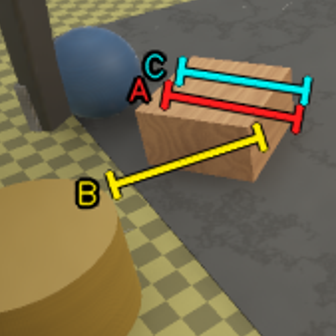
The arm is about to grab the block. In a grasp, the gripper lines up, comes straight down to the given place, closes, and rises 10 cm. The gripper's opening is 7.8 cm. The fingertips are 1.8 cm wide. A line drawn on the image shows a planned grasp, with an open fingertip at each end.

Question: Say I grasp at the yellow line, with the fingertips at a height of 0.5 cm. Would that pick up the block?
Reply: No
